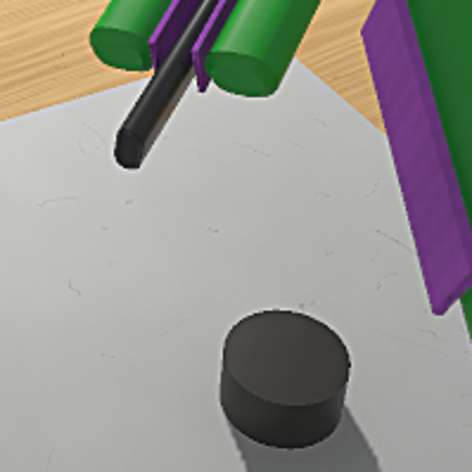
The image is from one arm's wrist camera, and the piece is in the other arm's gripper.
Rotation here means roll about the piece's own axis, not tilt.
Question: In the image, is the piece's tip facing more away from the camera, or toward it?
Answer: toward
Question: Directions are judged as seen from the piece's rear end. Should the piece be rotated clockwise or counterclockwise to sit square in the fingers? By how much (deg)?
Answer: clockwise, 17°
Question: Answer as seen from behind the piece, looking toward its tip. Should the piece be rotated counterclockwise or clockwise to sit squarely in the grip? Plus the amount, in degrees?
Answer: clockwise, 17°
